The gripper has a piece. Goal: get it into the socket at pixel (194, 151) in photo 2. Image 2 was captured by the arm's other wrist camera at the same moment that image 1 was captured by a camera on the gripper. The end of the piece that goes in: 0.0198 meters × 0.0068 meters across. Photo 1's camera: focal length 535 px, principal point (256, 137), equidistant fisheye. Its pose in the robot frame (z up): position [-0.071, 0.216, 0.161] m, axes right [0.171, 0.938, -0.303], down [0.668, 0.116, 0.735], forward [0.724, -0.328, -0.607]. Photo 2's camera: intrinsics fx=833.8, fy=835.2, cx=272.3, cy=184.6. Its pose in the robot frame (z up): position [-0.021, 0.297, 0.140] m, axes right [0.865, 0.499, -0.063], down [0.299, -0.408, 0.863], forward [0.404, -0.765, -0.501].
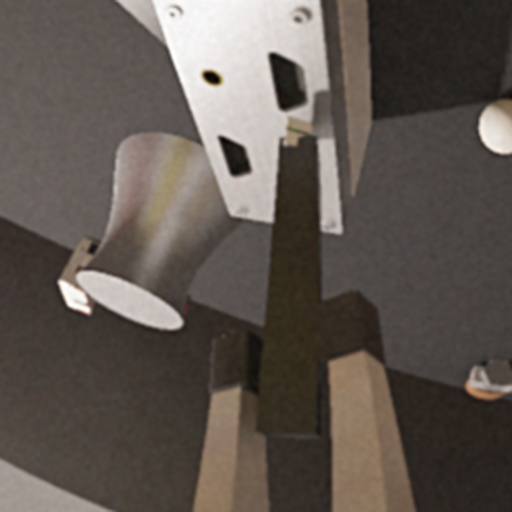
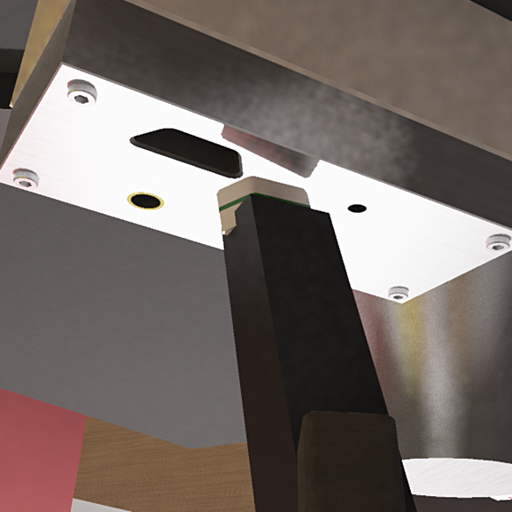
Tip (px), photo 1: (301, 134)
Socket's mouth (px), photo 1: (289, 84)
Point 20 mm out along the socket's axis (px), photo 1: (268, 138)
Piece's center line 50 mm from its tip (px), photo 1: (296, 306)
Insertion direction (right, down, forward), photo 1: [0.30, -0.74, 0.61]
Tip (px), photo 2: (269, 191)
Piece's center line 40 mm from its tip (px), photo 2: (311, 395)
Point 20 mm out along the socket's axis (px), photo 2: (181, 250)
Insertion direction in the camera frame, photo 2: [0.06, -0.86, 0.50]
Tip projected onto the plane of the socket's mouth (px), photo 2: (271, 169)
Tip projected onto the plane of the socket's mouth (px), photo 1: (305, 122)
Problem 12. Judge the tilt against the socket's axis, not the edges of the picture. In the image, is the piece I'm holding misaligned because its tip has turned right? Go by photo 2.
No
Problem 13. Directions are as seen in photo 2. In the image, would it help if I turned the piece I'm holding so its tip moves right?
Yes
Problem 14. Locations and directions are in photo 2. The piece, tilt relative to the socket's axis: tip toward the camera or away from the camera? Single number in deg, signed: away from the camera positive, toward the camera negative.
8
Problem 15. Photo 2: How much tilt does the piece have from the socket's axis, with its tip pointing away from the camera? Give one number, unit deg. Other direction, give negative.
8
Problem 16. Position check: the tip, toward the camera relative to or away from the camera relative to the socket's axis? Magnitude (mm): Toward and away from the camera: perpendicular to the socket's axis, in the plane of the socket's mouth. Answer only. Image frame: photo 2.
Away, 3.4 mm
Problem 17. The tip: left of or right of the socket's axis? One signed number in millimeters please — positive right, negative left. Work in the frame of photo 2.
14.6
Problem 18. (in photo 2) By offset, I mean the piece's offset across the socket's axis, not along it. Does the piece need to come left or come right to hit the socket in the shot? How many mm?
Left, 14.6 mm
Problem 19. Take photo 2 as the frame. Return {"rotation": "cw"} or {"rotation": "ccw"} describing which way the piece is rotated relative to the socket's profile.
{"rotation": "cw"}
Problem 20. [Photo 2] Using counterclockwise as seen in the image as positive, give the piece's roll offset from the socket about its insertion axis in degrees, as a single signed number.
-2
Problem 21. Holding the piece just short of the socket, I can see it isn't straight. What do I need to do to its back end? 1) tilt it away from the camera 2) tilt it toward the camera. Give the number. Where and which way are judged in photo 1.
2
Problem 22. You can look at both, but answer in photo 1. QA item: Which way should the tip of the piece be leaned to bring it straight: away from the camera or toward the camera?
The tip should be leaned 3° away from the camera.
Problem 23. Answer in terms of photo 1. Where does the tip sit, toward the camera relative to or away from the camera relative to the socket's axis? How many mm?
Away, 12.7 mm
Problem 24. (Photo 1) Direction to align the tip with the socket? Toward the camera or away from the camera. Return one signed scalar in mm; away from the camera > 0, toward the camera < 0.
-12.7
